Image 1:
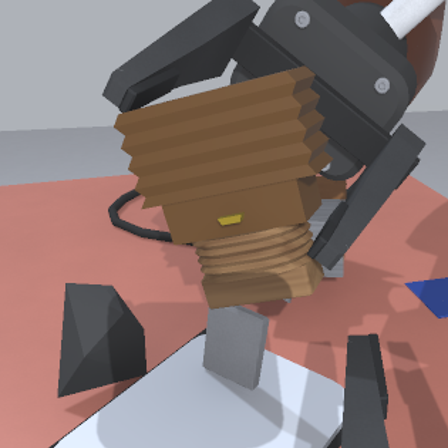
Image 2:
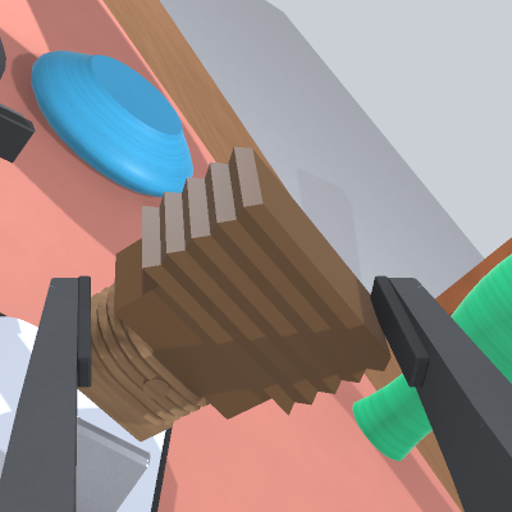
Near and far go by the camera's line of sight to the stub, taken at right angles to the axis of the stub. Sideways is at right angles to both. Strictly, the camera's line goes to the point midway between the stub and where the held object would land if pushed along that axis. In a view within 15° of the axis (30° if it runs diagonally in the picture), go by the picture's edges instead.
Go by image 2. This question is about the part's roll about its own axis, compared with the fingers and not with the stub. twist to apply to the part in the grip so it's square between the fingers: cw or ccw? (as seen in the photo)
ccw
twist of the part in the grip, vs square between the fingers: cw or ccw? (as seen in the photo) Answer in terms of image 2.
cw
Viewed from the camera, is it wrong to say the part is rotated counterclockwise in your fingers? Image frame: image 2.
Yes
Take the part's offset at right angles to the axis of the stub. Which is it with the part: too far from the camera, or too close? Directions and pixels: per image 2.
Too far from the camera, 1 mm.
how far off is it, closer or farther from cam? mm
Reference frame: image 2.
farther, 1 mm
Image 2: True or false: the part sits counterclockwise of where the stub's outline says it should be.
True.
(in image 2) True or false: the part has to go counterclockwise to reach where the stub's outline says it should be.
False.
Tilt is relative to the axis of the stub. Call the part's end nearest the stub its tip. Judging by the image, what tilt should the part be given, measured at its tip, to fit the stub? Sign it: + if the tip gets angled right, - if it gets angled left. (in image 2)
26°
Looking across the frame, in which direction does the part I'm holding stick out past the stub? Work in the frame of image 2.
To the left.
